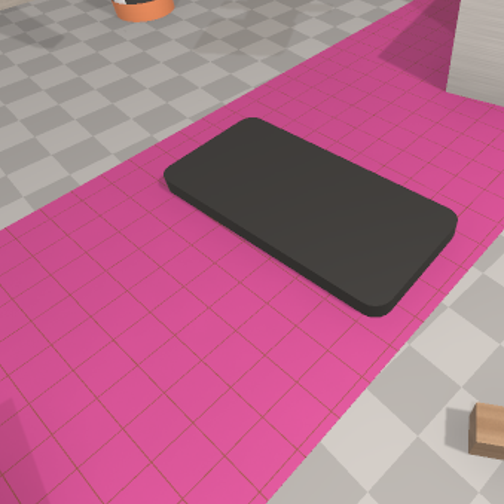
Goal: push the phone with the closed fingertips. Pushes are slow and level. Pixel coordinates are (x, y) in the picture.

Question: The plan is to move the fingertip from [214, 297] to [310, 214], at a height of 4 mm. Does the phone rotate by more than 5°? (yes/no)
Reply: yes
